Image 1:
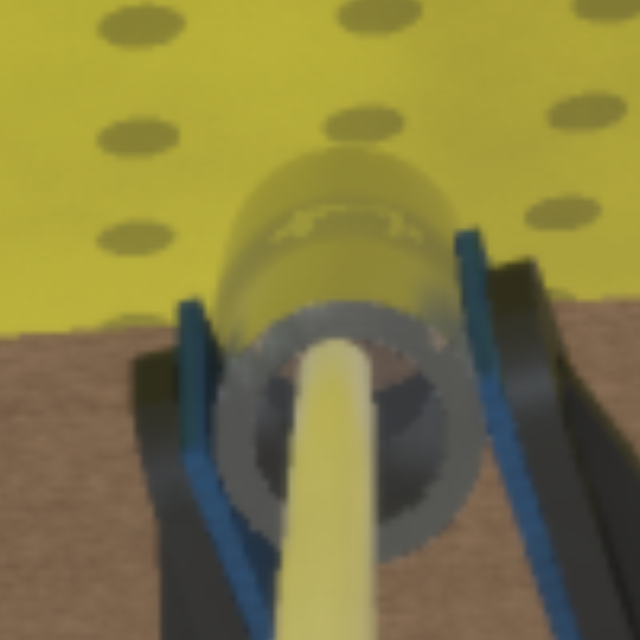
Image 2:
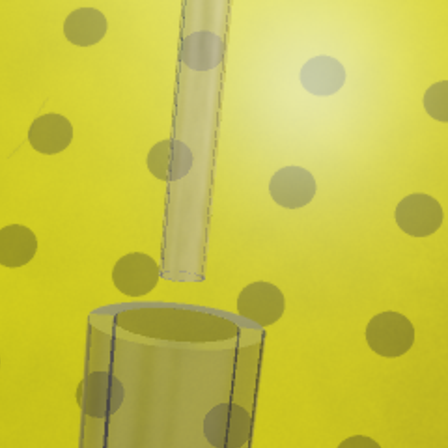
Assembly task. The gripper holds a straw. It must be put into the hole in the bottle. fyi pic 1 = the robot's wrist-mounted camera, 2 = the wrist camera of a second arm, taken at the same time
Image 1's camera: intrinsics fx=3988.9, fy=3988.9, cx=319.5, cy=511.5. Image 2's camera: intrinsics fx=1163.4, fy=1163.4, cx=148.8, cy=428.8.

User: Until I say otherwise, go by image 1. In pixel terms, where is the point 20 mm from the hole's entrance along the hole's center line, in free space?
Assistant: (350, 491)

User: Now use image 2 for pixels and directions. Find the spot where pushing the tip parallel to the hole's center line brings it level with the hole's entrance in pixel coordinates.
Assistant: (178, 312)

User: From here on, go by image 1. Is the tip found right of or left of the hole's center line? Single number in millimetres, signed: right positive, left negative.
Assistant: -1.0

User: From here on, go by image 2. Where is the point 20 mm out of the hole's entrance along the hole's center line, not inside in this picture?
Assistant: (195, 128)

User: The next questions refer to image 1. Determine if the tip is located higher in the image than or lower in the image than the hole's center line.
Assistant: Higher

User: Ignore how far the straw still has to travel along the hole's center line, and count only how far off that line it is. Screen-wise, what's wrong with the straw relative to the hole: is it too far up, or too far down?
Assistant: It's too far up on the screen.

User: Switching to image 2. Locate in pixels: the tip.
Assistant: (181, 276)

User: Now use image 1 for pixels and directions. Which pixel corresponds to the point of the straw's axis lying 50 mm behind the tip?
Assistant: (329, 528)

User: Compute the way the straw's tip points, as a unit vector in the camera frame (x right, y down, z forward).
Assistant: [0.01, -0.20, 0.98]

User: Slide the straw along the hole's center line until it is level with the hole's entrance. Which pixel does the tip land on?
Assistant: (335, 366)

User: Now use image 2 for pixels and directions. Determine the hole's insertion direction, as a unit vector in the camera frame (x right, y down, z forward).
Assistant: [-0.09, 0.94, 0.34]

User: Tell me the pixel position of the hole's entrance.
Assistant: (176, 324)

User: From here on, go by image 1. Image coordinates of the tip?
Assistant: (335, 376)

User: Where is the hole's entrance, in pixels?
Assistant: (349, 434)

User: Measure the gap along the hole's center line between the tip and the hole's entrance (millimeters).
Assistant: 4.0 mm

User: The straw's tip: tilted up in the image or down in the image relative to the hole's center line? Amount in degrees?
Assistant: Up, 0.2°
